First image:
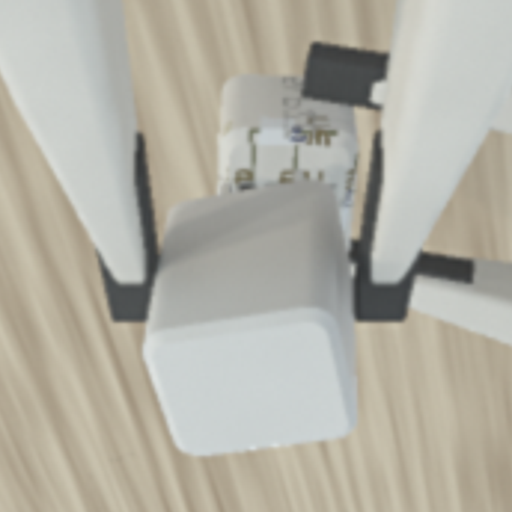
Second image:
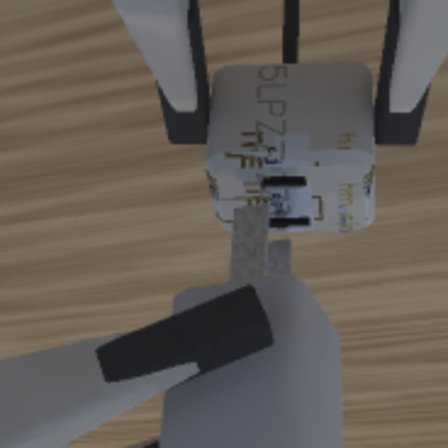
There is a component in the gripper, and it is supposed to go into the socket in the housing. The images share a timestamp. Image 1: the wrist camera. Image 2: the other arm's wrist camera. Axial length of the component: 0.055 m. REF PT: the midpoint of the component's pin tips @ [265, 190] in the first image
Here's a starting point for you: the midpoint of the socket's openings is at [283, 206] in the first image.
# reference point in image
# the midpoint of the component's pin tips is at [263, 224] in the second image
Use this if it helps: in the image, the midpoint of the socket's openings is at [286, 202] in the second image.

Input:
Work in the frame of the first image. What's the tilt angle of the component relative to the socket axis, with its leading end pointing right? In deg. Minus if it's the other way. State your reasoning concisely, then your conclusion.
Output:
Leading end at [265, 190]
50 mm back along its center line: [253, 370]
If it were straight, that would be at [266, 371]
The difference has a component of 13.5 px left
At about 7.09 px/mm, that's 13.5 / 7.09 = 1.9 mm
Its tail end leans asin(1.9 / 50) = 2° that way, so its leading end points right
Answer: 2
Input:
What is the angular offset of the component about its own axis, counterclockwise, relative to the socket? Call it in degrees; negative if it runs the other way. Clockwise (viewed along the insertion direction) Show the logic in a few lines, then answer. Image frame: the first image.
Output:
Across its leading end, its midline runs from [225, 197] to [306, 183]
Matched to the socket, that would run from [224, 188] to [306, 192]
So it's rolled about 15° counterclockwise
Answer: 15
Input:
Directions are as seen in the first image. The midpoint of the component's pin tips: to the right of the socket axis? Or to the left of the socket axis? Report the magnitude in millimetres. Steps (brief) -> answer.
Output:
Leading end at [265, 190], socket at [283, 206]
Gap along the axis ≈ 2.4 mm
Pushed straight in, it lands at [265, 183]
Its miss has a component of 17.3 px left
Scale that way ≈ 5.7 px/mm
Offset = 17.3 / 5.7 = 3.0 mm
Answer: 3.0 mm left
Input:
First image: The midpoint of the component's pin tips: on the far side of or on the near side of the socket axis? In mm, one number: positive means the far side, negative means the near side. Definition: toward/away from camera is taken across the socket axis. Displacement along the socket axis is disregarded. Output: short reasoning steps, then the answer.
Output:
The first image: leading end at [265, 190], socket at [283, 206]
The second image: leading end at [263, 224], socket at [286, 202]
Let g be the gap along the axis, d the offset away from the first image's camera, and s the offset to the right in the first image
s ≈ -3.0 mm
In the first image it looks -2.8 mm out along the axis: 0.52 g + 0.85 d + 0.01 s = -2.8
In the second image it looks 4.1 mm out along the axis: 0.81 g - 0.09 d - 0.58 s = 4.1
Solving: g = 2.4 mm, d = -4.7 mm
Answer: -4.7
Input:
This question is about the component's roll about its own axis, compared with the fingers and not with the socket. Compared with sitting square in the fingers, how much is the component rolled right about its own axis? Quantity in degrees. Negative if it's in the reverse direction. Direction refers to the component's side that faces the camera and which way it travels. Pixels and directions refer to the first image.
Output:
-13
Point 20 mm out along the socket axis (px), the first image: [285, 269]
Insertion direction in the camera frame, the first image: [0.04, -0.65, 0.76]
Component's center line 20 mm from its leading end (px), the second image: [259, 321]
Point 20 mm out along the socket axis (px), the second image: [284, 297]
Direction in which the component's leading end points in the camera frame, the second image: [0.03, -0.84, 0.55]
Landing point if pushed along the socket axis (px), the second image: [264, 213]
